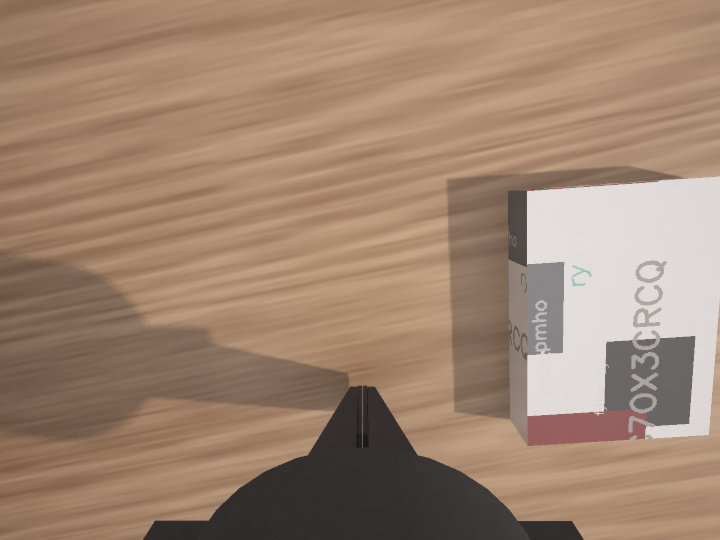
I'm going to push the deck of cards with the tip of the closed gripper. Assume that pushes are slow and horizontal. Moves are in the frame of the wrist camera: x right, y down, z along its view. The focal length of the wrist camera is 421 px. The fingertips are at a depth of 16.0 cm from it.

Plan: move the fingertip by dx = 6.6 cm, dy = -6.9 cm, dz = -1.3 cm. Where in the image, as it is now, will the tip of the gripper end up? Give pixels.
(552, 219)

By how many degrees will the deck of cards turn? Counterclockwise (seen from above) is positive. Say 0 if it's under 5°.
-22

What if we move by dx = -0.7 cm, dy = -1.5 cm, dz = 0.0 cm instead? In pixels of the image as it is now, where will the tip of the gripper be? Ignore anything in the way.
(345, 364)

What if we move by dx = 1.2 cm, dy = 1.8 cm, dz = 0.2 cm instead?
(392, 449)
